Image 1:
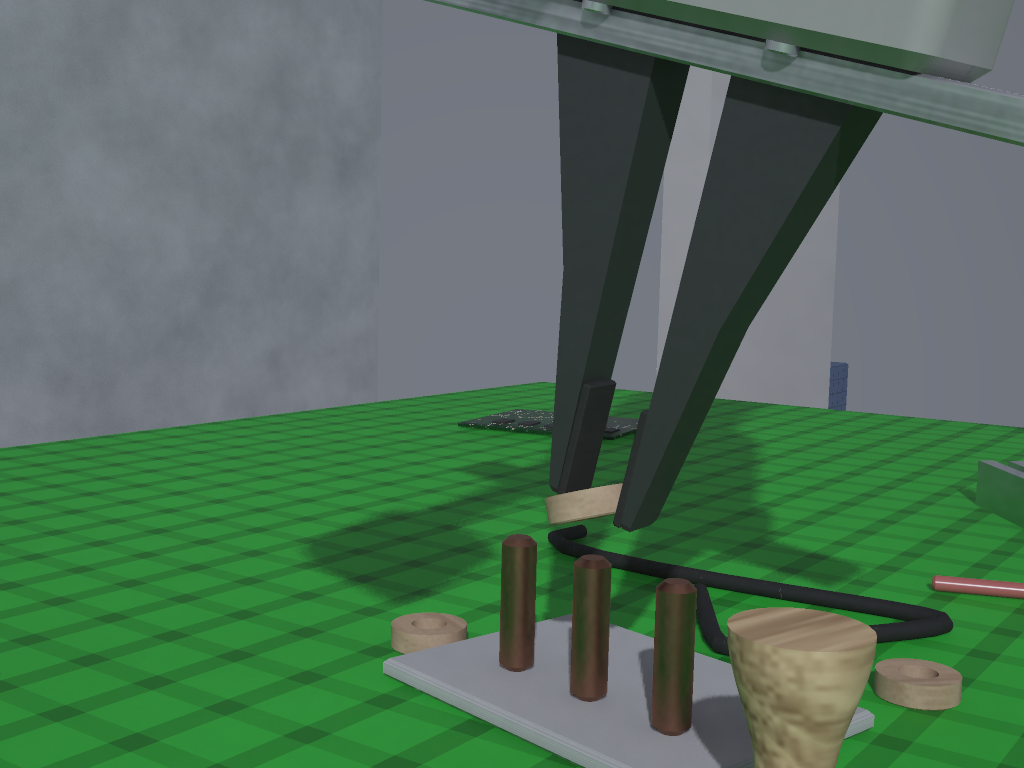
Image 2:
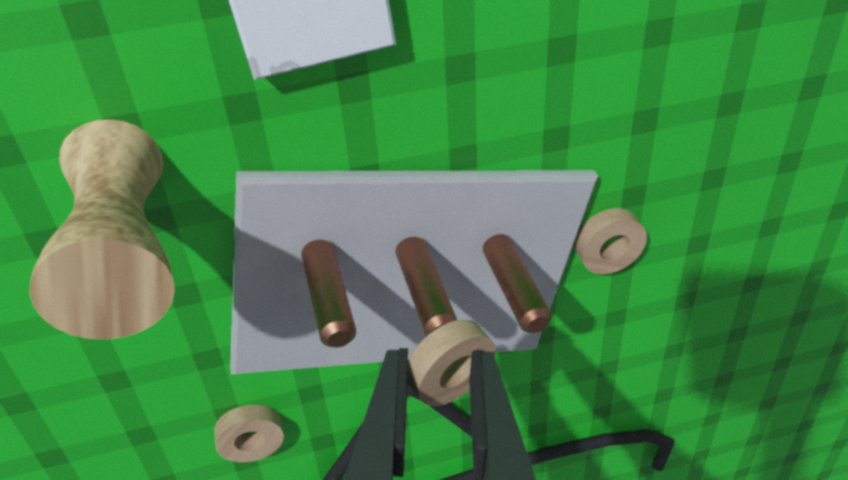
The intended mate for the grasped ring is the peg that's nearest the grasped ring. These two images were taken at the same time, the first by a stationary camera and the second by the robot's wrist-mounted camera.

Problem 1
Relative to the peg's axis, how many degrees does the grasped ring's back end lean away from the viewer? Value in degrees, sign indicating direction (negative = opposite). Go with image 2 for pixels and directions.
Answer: 8

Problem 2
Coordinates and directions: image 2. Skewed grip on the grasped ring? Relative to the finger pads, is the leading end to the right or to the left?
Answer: Left

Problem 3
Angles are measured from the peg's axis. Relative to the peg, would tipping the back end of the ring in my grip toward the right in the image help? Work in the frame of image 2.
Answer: No

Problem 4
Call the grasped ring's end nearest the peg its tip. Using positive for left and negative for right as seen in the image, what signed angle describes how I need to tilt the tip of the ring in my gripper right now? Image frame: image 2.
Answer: -16°

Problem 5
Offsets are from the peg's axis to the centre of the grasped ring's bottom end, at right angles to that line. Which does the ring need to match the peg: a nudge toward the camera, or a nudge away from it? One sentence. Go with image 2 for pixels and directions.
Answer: It needs a nudge away from the camera.

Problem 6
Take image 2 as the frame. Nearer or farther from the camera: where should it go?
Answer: farther

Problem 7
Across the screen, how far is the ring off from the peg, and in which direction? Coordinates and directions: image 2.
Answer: 1.5 mm to the left

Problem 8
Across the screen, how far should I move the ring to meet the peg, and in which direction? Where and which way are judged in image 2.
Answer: 1.5 mm to the right

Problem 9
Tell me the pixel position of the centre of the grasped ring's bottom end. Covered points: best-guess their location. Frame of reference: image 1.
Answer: [594, 517]

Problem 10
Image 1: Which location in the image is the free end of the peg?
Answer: [592, 557]

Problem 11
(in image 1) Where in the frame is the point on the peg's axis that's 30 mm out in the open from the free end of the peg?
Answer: [598, 393]

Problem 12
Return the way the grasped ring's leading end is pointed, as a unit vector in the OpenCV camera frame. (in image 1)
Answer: [0.18, 0.97, -0.14]

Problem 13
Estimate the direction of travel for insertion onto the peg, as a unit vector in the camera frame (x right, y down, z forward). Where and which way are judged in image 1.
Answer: [-0.02, 0.99, 0.10]

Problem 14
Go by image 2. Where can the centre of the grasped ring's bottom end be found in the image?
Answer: [442, 353]

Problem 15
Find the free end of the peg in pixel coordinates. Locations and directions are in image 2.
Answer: [443, 331]

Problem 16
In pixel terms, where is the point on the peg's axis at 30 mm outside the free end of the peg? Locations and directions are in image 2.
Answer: [494, 462]

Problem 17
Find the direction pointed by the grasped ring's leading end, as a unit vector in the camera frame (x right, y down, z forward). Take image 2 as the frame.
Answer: [-0.55, -0.59, 0.60]

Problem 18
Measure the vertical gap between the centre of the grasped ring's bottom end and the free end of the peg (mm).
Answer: 8.3

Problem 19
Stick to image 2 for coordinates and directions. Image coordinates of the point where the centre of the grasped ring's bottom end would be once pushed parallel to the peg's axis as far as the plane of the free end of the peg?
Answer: [430, 321]

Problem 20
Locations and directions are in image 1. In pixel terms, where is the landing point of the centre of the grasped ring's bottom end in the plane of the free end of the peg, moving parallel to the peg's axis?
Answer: [593, 563]

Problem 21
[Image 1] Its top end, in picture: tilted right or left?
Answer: left

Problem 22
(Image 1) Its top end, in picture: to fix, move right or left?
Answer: right
